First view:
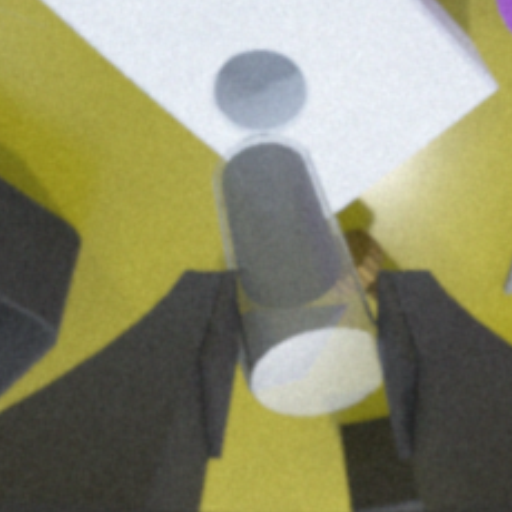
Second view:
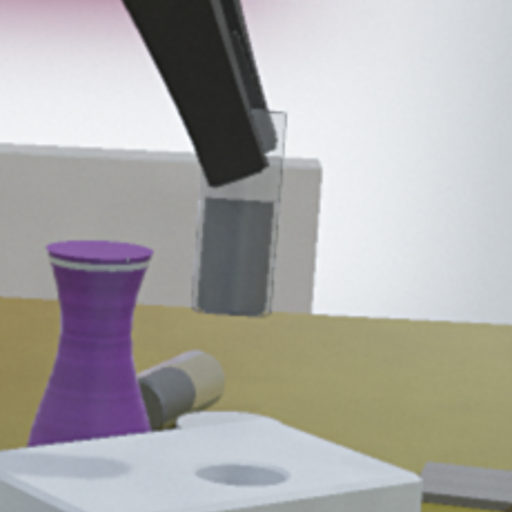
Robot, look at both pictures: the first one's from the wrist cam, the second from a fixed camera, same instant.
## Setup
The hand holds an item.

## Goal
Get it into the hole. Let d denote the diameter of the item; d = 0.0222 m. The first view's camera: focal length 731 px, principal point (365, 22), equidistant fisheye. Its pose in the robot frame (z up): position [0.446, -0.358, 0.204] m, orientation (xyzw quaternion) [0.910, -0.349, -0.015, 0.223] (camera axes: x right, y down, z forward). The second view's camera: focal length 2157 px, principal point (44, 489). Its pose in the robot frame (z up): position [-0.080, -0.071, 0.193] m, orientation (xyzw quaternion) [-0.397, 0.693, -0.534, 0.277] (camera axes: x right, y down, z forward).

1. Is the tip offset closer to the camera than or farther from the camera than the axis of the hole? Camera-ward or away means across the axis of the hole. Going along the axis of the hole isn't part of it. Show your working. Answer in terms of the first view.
The first view: tip at (263, 174), hole at (260, 93)
The second view: tip at (230, 313), hole at (240, 472)
Let g be the gap along the axis, d the offset away from the first view's camera, and s the offset to the right in the first view
s ≈ 0.6 mm
In the first view it looks 17.4 mm out along the axis: 0.5 g + 0.86 d = 17.4
In the second view it looks 43.2 mm out along the axis: 0.96 g - 0.03 d + 0.26 s = 43.2
Solving: g = 44.7 mm, d = -5.7 mm
Answer: Closer
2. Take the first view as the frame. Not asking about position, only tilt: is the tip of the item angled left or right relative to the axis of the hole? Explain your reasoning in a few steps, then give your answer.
Tip at (263, 174)
50 mm back along its center line: (314, 351)
If it were straight, that would be at (270, 356)
The difference has a component of 44.6 px right
At about 6.23 px/mm, that's 44.6 / 6.23 = 7.2 mm
Its tail end leans asin(7.2 / 50) = 8° that way, so its tip points left
Answer: Left
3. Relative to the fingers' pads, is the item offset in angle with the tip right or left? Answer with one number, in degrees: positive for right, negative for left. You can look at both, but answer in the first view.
-12
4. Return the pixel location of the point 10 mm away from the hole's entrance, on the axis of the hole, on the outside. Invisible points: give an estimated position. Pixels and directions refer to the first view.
(260, 112)
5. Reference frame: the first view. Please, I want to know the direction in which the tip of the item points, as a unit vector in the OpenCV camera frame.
[-0.27, -0.41, 0.87]
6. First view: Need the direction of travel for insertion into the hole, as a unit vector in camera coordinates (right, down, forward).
[-0.13, -0.42, 0.90]
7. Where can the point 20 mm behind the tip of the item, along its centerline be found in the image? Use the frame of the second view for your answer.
(236, 240)
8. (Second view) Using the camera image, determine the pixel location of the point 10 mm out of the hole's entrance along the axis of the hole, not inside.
(243, 437)
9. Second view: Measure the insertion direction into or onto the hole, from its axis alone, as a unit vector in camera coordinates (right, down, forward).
[-0.04, 0.96, 0.28]
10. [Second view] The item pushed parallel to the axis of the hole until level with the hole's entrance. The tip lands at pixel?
(220, 470)
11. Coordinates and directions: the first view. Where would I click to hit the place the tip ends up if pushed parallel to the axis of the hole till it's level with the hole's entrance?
(262, 74)
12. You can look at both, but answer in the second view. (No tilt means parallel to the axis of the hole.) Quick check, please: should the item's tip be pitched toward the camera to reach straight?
No
